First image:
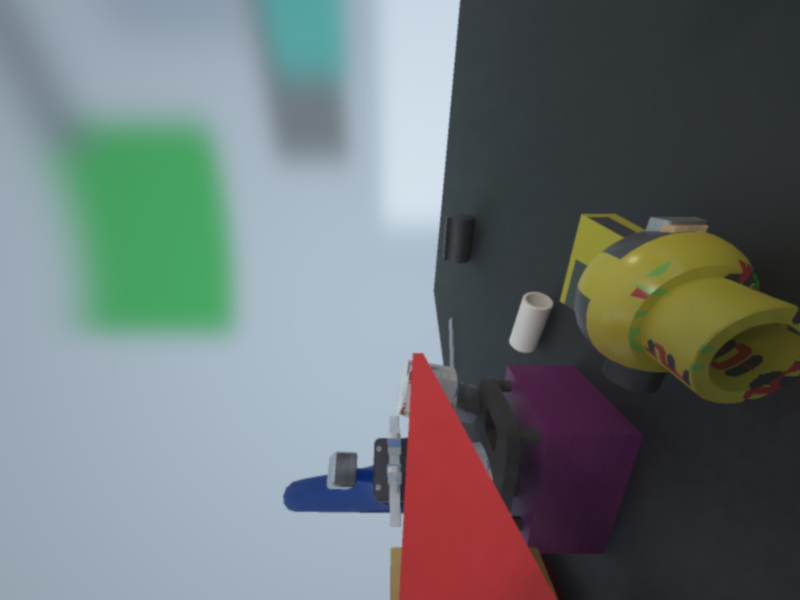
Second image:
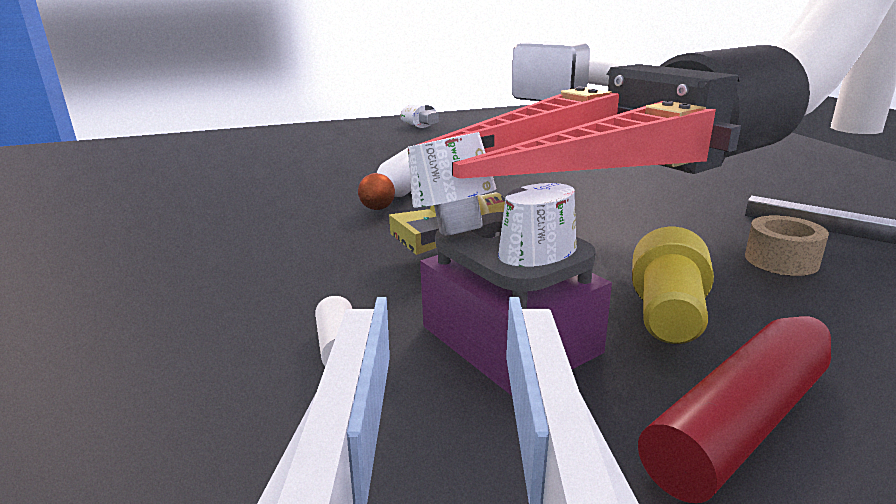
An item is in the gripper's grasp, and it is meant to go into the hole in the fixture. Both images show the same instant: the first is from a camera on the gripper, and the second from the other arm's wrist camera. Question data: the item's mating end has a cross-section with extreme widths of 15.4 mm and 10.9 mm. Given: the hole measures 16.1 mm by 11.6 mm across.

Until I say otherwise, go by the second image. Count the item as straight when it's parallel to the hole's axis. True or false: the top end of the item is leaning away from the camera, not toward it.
True
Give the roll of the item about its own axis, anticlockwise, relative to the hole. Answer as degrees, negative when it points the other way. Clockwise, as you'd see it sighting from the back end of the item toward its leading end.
-21
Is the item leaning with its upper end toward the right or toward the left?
Its upper end is leaning toward the left.
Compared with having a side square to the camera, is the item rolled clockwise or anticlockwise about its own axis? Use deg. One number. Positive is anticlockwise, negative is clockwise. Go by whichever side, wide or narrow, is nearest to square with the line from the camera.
+13
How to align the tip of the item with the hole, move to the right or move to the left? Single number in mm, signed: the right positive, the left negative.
+12.2
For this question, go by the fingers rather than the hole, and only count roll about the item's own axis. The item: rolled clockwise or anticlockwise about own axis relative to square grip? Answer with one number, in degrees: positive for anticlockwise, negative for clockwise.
-20
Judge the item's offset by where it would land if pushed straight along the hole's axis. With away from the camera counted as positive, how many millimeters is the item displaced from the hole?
-8.6 mm
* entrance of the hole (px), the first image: (490, 429)
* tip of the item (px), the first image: (474, 405)
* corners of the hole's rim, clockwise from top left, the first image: (486, 405), (497, 431), (494, 455), (484, 427)
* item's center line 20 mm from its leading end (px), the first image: (432, 393)
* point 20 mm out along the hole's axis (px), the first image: (441, 428)
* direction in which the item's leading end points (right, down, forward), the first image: [0.96, 0.28, 0.07]
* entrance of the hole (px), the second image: (493, 229)
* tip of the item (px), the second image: (461, 230)
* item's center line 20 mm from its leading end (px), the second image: (450, 176)
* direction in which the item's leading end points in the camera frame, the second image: [0.20, 0.96, 0.19]
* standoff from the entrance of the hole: 3.4 mm
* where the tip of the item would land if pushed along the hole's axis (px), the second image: (461, 238)
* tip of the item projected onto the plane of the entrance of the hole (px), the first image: (481, 405)
